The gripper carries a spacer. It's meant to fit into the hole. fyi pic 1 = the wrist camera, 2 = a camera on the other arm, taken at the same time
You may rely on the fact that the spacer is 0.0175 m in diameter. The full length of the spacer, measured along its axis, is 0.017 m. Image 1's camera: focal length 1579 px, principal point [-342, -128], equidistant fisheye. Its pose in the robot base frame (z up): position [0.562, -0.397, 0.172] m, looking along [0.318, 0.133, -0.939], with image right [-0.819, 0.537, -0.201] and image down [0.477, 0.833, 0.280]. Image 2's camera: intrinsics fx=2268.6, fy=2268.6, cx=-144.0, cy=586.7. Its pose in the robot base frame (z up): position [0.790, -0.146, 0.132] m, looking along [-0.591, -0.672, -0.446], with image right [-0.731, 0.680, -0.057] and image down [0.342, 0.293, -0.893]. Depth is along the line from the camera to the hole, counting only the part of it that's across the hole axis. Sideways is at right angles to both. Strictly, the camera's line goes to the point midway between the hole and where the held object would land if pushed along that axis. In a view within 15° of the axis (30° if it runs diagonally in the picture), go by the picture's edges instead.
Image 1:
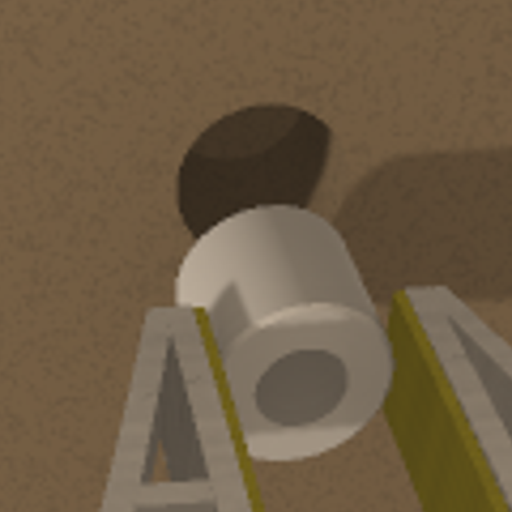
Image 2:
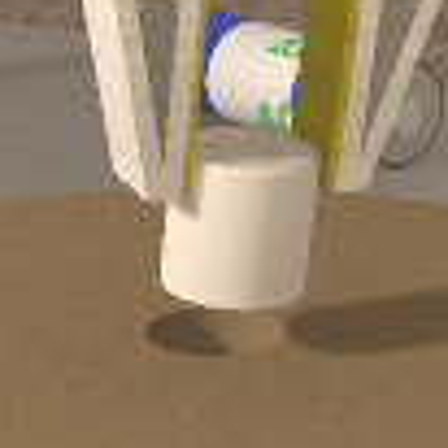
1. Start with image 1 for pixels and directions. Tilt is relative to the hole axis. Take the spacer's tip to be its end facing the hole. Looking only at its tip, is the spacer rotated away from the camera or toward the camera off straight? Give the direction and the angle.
Toward the camera, 4°
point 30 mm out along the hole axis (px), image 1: [311, 348]
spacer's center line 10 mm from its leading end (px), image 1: [285, 341]
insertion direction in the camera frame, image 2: [0.06, 0.89, 0.45]
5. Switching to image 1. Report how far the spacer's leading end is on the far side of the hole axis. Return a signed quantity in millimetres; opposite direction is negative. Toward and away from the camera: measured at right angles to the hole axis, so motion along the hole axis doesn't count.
6
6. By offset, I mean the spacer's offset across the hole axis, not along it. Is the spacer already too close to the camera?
No
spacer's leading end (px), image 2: [231, 284]
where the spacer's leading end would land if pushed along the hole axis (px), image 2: [230, 348]
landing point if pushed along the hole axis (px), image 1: [252, 240]
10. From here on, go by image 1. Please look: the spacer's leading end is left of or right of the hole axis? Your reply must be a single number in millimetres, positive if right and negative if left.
-3
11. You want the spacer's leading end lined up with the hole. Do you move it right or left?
right
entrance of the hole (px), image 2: [215, 331]
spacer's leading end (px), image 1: [263, 282]
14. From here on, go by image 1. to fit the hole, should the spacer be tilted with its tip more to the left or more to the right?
right
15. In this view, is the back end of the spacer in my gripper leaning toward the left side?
No
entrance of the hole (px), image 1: [262, 184]
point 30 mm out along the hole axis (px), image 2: [218, 98]
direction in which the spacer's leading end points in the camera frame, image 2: [-0.03, 0.88, 0.47]
